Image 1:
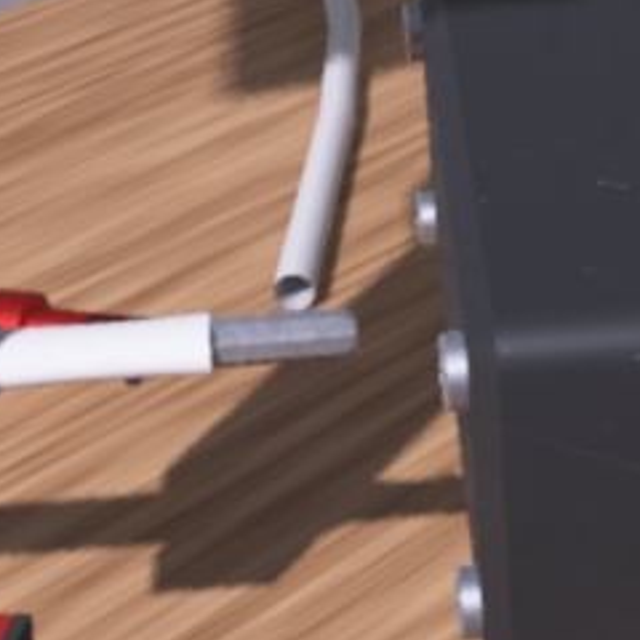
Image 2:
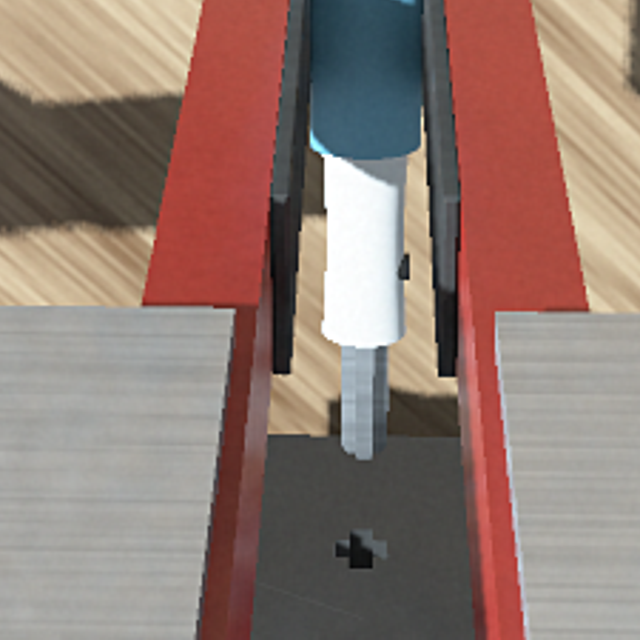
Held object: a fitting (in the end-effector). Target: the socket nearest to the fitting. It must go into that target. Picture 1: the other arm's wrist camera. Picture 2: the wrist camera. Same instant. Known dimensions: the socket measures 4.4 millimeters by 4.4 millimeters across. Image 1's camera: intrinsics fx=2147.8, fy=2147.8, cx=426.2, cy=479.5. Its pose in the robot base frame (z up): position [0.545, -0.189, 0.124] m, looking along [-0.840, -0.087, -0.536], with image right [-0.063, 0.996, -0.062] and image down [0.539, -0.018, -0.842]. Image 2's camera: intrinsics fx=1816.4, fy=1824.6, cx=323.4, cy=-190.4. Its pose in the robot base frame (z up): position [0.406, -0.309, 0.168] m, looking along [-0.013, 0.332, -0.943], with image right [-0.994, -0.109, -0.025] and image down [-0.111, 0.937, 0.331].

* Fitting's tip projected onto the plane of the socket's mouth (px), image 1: [451, 325]
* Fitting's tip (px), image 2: [363, 449]
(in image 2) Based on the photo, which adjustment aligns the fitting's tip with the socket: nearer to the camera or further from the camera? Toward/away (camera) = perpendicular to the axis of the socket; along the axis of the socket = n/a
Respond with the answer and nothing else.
Nearer
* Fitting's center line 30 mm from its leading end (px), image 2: [365, 129]
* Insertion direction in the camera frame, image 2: [0.00, 0.94, 0.33]
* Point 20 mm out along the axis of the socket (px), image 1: [196, 312]
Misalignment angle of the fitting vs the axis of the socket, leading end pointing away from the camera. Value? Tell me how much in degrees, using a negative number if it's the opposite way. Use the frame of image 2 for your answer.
0
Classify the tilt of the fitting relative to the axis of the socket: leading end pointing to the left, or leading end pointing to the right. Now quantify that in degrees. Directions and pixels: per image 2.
0°
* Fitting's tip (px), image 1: [356, 332]
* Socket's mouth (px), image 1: [449, 292]
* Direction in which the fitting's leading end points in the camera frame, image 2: [0.00, 0.94, 0.33]
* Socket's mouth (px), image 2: [361, 548]
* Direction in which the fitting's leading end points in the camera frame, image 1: [1.00, -0.08, 0.01]
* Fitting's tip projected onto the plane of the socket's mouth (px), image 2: [363, 523]
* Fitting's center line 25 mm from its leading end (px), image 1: [43, 356]
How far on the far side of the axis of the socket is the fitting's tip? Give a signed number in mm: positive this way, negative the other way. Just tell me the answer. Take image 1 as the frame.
+2
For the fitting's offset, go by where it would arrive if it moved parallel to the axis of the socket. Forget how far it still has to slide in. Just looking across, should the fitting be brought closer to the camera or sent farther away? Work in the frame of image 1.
closer
